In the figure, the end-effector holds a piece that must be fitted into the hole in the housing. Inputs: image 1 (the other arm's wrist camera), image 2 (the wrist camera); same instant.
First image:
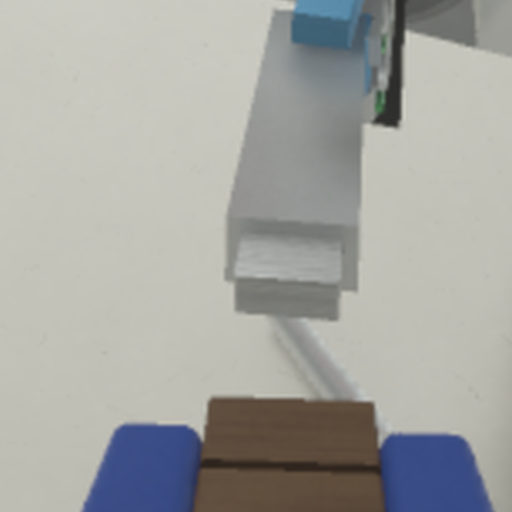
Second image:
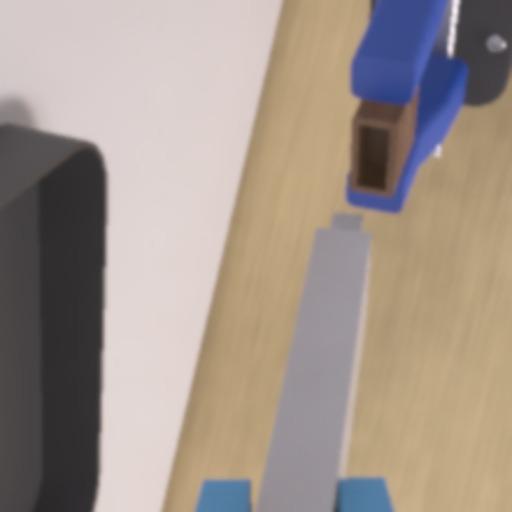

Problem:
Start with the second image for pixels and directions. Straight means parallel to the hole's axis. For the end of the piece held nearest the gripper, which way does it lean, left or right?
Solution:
right
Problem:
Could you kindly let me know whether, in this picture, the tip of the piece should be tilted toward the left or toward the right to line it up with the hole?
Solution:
The tip should be tilted toward the right.
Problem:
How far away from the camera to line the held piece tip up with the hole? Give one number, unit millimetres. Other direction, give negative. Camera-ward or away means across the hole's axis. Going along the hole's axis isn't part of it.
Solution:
-0.6
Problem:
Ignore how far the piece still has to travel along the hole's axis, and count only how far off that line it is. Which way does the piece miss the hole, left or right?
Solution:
right
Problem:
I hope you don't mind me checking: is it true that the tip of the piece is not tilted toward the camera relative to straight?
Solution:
Yes
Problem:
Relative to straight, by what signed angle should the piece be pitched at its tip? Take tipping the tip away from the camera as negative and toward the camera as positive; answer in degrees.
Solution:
+6°
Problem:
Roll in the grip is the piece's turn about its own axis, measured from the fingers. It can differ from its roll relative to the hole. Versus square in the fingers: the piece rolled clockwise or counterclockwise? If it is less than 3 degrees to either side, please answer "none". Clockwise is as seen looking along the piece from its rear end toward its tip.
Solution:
none
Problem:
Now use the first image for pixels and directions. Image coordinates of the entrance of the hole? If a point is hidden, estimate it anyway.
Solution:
[290, 445]
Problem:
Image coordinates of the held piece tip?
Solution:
[286, 298]
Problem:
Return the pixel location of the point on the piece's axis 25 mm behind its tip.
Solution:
[299, 192]
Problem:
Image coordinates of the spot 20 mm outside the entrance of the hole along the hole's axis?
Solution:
[292, 343]
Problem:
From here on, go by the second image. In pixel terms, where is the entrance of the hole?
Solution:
[372, 158]
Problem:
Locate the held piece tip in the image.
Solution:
[347, 243]
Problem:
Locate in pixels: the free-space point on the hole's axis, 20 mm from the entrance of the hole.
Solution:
[349, 213]
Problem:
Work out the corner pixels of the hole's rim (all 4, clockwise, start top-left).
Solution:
[359, 124], [390, 129], [385, 191], [356, 185]
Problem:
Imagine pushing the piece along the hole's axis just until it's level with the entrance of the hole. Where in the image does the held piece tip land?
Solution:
[379, 163]
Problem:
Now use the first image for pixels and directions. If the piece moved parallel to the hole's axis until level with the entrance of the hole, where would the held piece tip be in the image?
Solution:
[282, 429]
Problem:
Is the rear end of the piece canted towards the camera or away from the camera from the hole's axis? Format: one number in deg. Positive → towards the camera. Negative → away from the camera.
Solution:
9
